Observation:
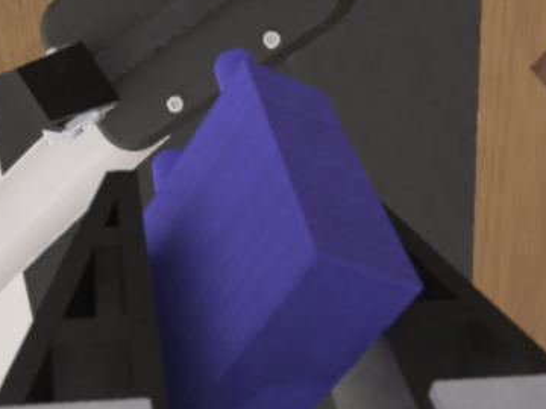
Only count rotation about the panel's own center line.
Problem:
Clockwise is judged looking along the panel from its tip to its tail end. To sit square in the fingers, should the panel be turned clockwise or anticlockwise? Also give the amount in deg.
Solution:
27 degrees clockwise

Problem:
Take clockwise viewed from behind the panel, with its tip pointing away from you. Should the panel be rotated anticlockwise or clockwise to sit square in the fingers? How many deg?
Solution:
27 degrees anticlockwise

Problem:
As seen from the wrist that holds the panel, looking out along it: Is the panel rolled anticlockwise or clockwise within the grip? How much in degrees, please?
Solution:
27 degrees clockwise

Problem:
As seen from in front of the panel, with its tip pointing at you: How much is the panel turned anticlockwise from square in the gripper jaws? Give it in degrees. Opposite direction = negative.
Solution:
27
